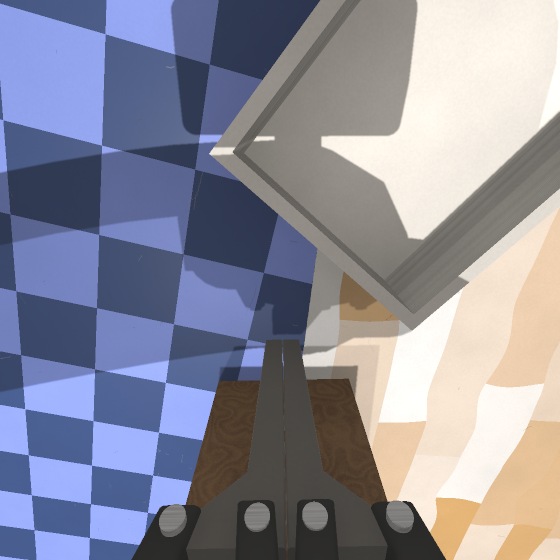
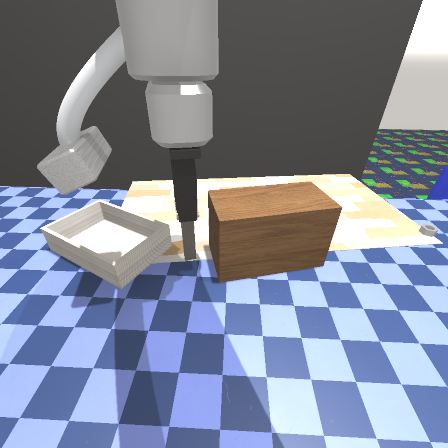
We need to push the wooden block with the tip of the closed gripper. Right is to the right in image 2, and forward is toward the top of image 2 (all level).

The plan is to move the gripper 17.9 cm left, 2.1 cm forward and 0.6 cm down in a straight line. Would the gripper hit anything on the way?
Yes.
